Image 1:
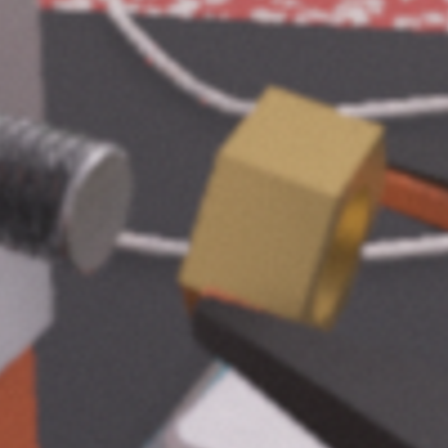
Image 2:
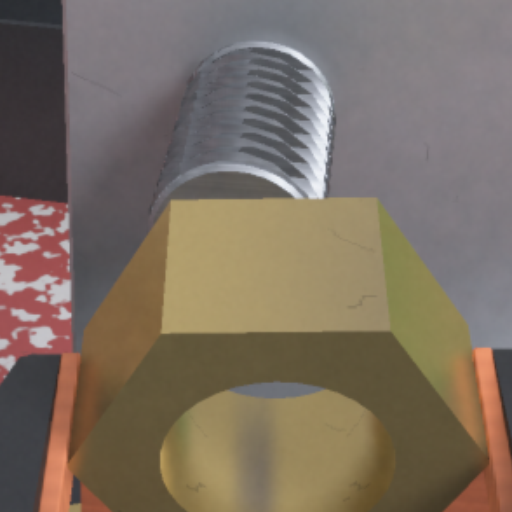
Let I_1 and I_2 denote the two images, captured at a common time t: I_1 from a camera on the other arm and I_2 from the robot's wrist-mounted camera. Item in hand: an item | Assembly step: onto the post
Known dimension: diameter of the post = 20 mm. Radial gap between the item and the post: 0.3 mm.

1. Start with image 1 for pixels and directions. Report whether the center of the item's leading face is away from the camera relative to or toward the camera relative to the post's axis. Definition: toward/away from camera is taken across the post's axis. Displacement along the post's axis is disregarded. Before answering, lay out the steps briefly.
Image 1: leading end at (230,209), post at (100,210)
Image 2: leading end at (275,324), post at (233,243)
Let g be the gap along the axis, d the offset away from image 1's camera, and s the offset downward in image 1
s ≈ -5.7 mm
In image 1 it looks 17.6 mm out along the axis: 0.9 g + 0.45 d = 17.6
In image 2 it looks 5.5 mm across the axis (right is positive): 0.89 d - 0.46 s = 5.5
Solving: g = 17.9 mm, d = 3.2 mm
Final answer: Away

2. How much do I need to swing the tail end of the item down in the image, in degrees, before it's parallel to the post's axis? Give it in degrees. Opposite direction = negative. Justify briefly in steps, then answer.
Leading end at (230,209)
10 mm back along its center line: (295,234)
If it were straight, that would be at (293,228)
The difference has a component of 5.3 px down in the image
At about 7.12 px/mm, that's 5.3 / 7.12 = 0.7 mm
Its tail end leans asin(0.7 / 10) = 4° that way, so its leading end points up in the image
Final answer: -4

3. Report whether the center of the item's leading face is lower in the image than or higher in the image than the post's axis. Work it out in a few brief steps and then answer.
Leading end at (230,209), post at (100,210)
Gap along the axis ≈ 18.0 mm
Pushed straight on, it lands at (120,176)
Its miss has a component of 38.7 px up in the image
Scale that way ≈ 6.81 px/mm
Offset = 38.7 / 6.81 = 5.7 mm
Final answer: Higher

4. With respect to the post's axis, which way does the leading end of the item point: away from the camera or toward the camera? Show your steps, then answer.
Leading end at (230,209)
10 mm back along its center line: (295,234)
If it were straight, that would be at (293,228)
The difference has a component of 4.6 px away from the camera
At about 2.67 px/mm, that's 4.6 / 2.67 = 1.7 mm
Its tail end leans asin(1.7 / 10) = 10° that way, so its leading end points toward the camera
Final answer: Toward
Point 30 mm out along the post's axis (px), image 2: (198,421)
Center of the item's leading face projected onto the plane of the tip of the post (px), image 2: (288,226)
